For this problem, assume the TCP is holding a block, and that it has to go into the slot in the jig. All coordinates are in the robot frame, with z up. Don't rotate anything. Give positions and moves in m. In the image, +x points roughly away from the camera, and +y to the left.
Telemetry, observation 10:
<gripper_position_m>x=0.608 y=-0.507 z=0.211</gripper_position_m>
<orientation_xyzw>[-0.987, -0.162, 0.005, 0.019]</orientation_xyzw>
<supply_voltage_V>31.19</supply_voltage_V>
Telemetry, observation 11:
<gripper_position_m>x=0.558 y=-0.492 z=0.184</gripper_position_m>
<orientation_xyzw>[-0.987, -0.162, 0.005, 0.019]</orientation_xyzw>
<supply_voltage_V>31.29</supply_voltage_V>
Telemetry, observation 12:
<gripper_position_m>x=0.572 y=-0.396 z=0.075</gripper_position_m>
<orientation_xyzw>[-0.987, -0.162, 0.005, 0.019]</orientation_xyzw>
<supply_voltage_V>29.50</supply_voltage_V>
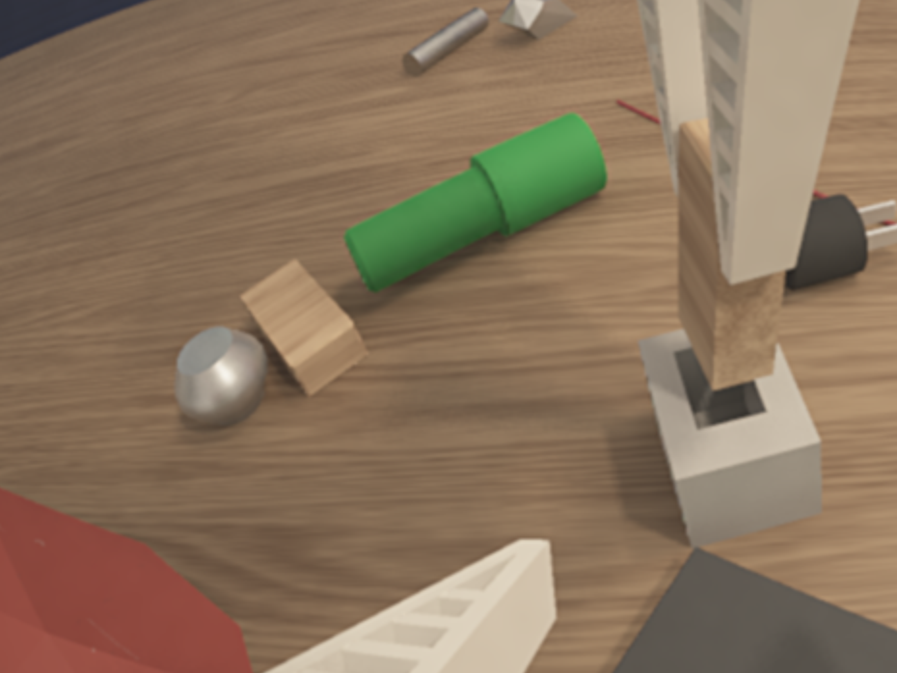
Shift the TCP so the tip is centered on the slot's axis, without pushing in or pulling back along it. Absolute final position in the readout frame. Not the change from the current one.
x=0.568 y=-0.394 z=0.075

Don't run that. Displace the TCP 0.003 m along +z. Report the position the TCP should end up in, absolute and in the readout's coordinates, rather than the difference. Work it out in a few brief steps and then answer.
Now at x=0.572 y=-0.396 z=0.075
Move by x=0.000 y=0.000 z=0.003
x: 0.572 + 0.000 = 0.572
y: -0.396 + 0.000 = -0.396
z: 0.075 + 0.003 = 0.078
Answer: x=0.572 y=-0.396 z=0.078
